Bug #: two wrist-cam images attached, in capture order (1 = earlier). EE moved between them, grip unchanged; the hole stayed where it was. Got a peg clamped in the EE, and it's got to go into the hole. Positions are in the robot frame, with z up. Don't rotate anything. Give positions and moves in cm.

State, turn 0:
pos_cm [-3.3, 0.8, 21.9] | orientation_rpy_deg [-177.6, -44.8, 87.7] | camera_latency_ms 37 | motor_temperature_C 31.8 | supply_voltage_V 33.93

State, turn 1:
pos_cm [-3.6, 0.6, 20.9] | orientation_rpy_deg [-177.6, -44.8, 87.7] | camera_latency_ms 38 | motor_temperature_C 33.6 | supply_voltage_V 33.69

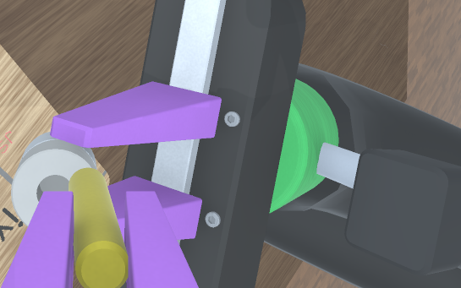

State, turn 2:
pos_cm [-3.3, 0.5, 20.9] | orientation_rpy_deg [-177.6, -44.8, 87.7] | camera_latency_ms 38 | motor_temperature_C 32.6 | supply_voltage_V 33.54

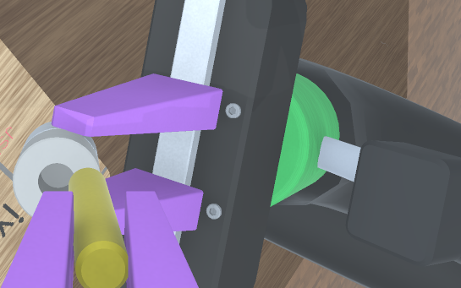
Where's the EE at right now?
[-3.3, 0.5, 20.9]
